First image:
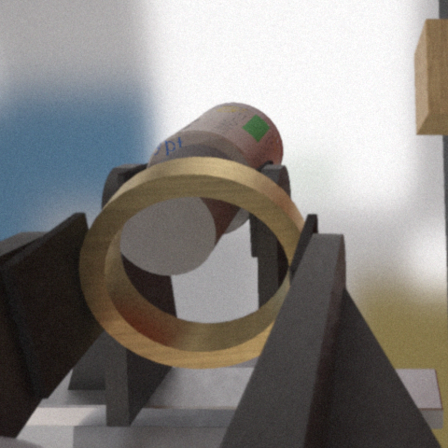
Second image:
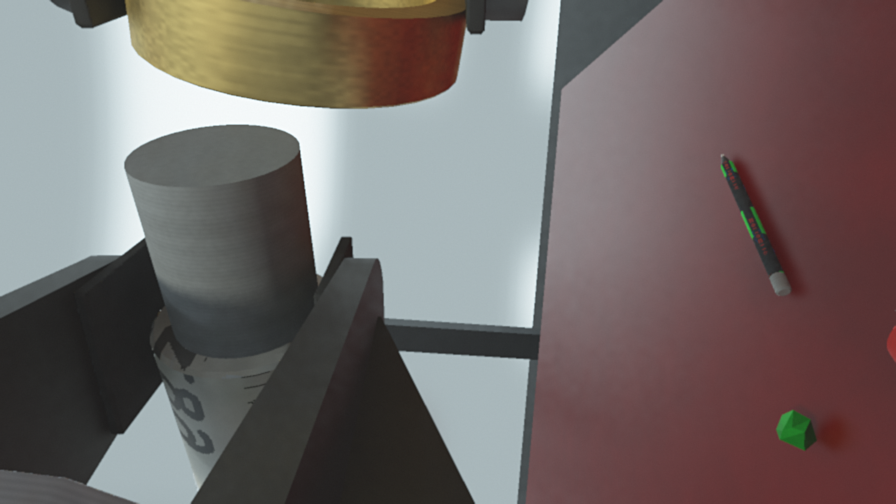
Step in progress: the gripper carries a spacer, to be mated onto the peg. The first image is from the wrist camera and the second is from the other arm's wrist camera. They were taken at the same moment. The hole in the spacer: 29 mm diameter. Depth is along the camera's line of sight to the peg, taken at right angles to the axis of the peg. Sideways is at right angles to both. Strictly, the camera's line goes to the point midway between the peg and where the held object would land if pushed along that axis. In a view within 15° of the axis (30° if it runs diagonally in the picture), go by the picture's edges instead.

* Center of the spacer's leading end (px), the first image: (207, 254)
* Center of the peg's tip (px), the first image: (162, 228)
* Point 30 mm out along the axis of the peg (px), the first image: (86, 310)
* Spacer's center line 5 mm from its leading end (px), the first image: (203, 268)
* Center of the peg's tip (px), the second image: (215, 151)
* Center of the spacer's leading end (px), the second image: (305, 51)
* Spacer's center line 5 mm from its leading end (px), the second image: (307, 7)
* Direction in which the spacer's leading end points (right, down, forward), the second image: [-0.17, 0.83, 0.54]
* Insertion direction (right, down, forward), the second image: [-0.02, 0.86, 0.52]
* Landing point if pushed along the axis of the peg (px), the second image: (317, 151)
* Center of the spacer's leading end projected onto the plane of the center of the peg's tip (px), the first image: (226, 226)
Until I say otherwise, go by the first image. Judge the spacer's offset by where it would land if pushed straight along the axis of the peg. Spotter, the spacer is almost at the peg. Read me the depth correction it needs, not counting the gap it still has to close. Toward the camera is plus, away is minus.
-8.8 mm
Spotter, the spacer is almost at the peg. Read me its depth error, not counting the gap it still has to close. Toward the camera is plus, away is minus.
+8.8 mm
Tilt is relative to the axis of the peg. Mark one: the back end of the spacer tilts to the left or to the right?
right
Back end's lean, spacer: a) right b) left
a
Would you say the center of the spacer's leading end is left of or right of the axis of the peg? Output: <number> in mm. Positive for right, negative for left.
9.3
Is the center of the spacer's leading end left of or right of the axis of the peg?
Right
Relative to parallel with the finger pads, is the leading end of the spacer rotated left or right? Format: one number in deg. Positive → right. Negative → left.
-9
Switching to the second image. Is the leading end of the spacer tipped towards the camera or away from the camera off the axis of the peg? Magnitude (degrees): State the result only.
Away, 4°
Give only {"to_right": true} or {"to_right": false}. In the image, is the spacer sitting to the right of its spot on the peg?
{"to_right": true}
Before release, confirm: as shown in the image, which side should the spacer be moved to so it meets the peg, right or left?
Left
